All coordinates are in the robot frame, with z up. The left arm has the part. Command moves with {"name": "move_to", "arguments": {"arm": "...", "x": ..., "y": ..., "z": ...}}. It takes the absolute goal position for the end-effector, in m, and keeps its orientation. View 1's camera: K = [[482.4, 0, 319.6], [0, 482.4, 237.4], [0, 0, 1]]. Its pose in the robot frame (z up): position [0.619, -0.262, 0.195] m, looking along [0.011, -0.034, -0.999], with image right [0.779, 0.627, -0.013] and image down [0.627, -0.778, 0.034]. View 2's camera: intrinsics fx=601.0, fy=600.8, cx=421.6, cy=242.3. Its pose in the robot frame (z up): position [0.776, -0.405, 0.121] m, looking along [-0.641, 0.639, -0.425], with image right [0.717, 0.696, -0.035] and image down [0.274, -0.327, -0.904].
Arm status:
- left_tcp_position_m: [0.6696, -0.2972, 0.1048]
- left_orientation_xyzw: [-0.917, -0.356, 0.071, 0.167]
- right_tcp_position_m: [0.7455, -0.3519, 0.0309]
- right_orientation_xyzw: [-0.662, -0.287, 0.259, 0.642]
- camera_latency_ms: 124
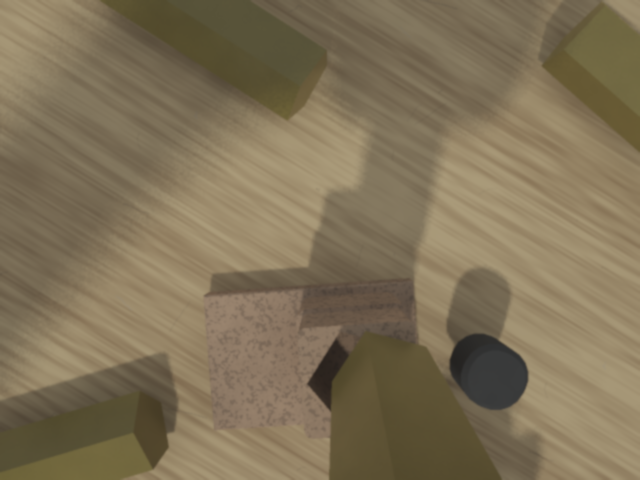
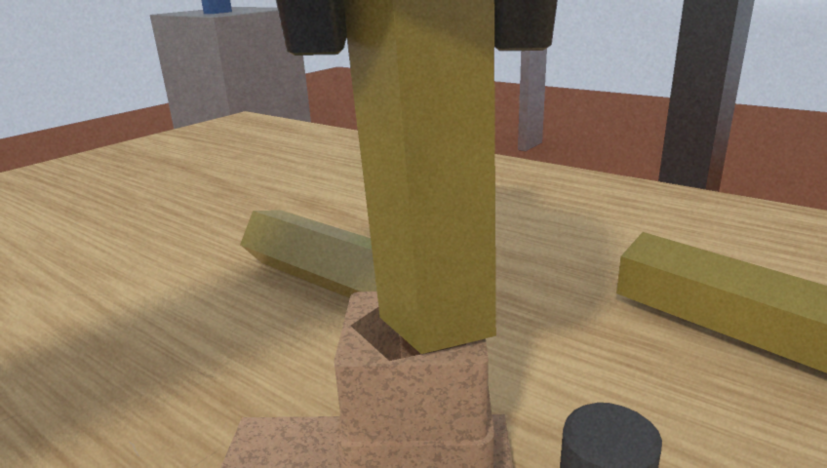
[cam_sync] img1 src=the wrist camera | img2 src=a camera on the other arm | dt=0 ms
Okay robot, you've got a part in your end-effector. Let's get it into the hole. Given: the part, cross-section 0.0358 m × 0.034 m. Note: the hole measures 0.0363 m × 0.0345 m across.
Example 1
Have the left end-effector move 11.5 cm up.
{"name": "move_to", "arguments": {"arm": "left", "x": 0.6696, "y": -0.2972, "z": 0.2198}}
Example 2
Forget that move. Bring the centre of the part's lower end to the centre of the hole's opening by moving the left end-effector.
{"name": "move_to", "arguments": {"arm": "left", "x": 0.6636, "y": -0.3038, "z": 0.1022}}
